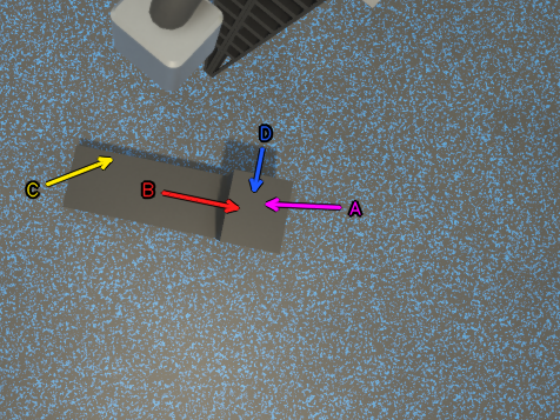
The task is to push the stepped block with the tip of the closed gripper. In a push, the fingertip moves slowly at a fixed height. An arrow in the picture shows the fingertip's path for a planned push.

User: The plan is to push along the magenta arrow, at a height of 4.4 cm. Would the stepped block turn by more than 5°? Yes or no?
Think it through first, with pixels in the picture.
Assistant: The push goes from [339, 207] to [267, 204].
In the picture, it goes mostly left.
The center of mass is at [202, 202].
The push's line passes through the center of mass.
Pushing left, through the center of mass, slides it with almost no turn.
Answer: No
